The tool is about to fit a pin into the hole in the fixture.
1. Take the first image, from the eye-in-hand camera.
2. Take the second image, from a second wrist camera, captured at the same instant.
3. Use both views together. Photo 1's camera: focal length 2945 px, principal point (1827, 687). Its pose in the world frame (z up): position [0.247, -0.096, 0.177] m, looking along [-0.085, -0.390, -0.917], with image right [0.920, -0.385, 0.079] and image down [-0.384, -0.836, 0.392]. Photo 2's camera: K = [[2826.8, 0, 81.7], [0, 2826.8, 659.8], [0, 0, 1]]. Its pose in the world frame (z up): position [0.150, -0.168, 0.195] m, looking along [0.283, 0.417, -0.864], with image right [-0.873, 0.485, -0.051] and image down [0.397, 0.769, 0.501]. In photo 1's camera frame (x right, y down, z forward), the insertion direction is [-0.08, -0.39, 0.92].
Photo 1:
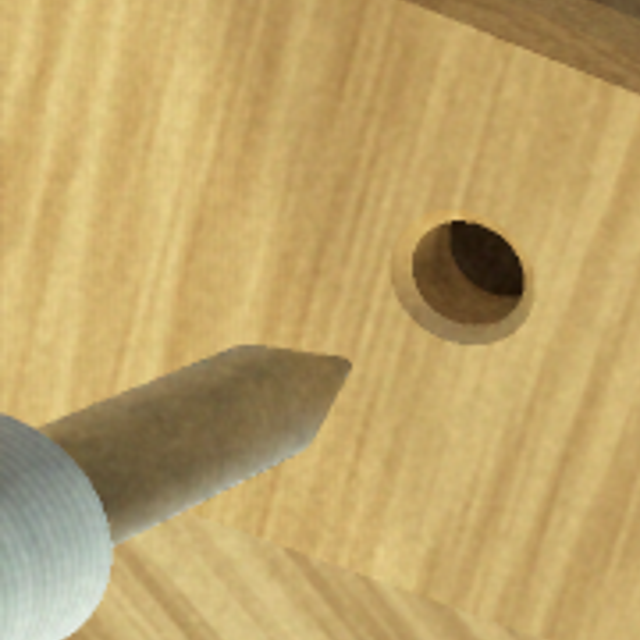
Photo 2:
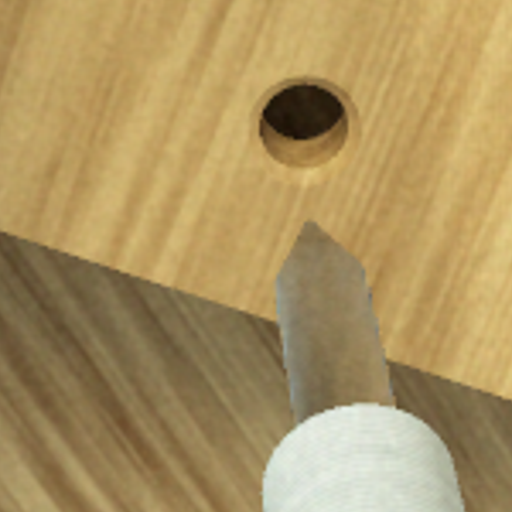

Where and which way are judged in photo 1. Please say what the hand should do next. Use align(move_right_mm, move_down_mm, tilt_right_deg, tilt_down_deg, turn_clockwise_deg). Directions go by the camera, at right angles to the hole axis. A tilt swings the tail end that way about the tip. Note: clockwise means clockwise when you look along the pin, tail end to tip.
align(0.1, 0.1, 3, 5, 0)
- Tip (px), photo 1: (343, 365)
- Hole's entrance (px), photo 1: (462, 278)
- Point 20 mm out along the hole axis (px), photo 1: (314, 391)
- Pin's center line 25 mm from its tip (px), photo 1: (54, 496)
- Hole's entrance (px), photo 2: (304, 131)
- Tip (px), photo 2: (309, 226)
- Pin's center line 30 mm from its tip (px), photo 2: (358, 486)
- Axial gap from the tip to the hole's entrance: 16 mm
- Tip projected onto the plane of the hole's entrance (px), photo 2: (305, 133)
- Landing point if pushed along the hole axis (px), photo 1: (461, 275)
